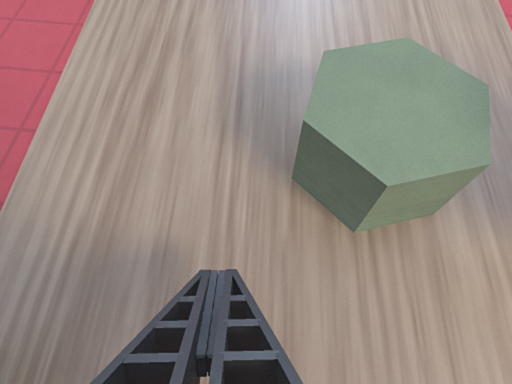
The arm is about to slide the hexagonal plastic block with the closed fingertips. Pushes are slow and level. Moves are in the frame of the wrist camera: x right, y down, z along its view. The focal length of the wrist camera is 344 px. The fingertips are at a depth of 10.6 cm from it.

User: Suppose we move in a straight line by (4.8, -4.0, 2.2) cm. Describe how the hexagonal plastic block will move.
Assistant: It slides along with almost no turn.

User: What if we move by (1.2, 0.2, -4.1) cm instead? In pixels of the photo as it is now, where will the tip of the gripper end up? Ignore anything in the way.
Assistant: (257, 339)

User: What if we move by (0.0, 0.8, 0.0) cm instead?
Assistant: (218, 305)

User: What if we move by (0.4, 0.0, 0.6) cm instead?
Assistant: (232, 273)

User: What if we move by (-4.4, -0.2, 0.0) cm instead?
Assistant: (77, 272)
